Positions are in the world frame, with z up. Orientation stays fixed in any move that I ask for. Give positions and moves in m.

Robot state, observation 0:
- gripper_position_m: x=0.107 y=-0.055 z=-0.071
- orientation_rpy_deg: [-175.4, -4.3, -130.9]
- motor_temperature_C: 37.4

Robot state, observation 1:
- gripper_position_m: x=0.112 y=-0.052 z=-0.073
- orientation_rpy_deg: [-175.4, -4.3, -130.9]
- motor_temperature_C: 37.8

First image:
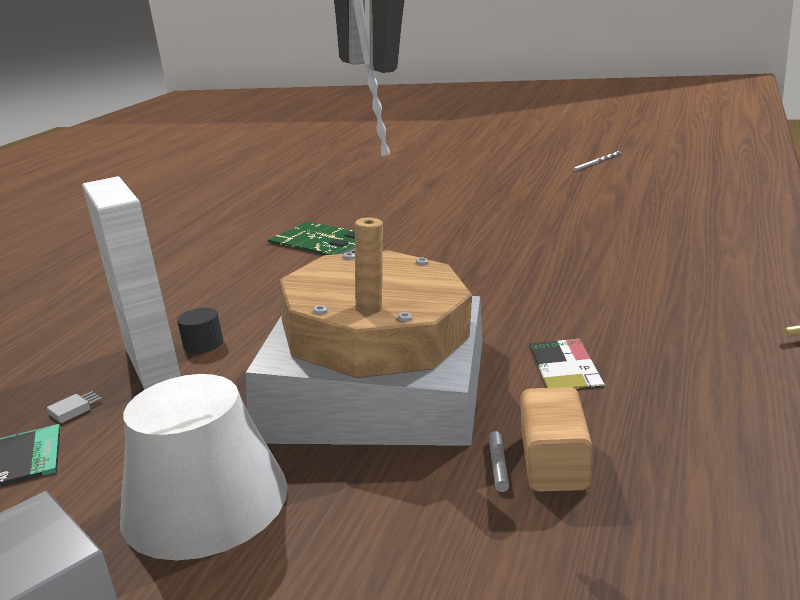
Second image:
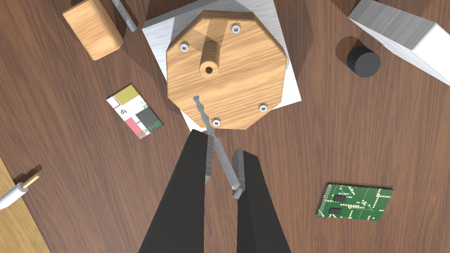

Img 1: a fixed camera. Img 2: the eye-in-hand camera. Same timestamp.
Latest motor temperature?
37.8 C
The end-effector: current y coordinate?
-0.052 m
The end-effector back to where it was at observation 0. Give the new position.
x=0.107 y=-0.055 z=-0.071
